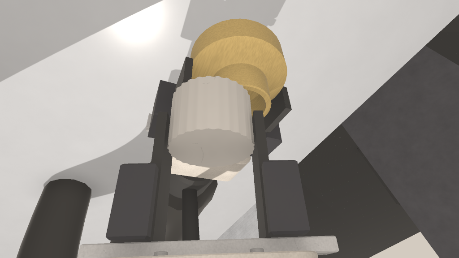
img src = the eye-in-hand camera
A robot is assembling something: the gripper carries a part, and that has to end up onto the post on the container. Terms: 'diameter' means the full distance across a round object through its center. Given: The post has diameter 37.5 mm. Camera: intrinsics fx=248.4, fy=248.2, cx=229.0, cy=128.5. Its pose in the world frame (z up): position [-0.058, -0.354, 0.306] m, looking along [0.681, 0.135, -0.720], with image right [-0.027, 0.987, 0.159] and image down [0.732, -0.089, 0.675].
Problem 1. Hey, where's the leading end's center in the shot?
(211, 102)

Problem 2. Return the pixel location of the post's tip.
(240, 108)

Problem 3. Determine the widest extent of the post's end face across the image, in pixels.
59 px

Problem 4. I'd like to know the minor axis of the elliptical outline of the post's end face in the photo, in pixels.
39 px

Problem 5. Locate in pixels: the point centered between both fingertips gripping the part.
(211, 122)

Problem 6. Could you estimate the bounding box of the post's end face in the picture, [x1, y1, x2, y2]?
[211, 86, 270, 126]

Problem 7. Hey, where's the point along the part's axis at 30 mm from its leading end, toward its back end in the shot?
(211, 149)

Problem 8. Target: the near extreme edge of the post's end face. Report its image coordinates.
(241, 86)

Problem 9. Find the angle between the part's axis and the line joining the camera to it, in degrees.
53 deg

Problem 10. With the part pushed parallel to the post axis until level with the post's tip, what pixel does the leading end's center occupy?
(211, 98)

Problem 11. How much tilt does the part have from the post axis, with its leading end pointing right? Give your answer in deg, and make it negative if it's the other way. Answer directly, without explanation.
1

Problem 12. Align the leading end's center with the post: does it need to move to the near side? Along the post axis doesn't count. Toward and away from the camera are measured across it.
no

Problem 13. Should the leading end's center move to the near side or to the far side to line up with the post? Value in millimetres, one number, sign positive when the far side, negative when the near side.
10

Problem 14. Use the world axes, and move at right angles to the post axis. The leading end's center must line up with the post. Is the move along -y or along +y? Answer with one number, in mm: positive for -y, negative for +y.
-18

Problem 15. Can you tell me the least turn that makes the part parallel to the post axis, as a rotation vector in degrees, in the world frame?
[0, -7, -1]

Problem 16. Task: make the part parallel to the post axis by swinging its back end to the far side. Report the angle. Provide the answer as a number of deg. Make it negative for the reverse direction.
-7

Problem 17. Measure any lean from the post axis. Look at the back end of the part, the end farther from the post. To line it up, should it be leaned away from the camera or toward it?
Toward it
